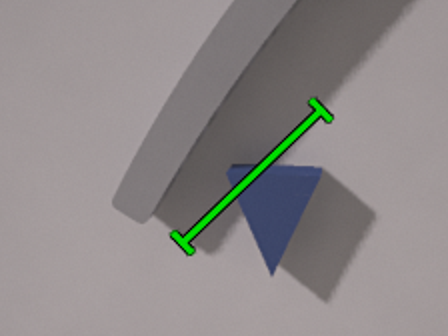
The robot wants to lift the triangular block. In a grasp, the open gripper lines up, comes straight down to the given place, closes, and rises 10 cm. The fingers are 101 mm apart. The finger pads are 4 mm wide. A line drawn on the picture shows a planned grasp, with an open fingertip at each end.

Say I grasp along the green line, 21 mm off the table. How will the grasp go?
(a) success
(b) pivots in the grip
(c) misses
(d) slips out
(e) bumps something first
c
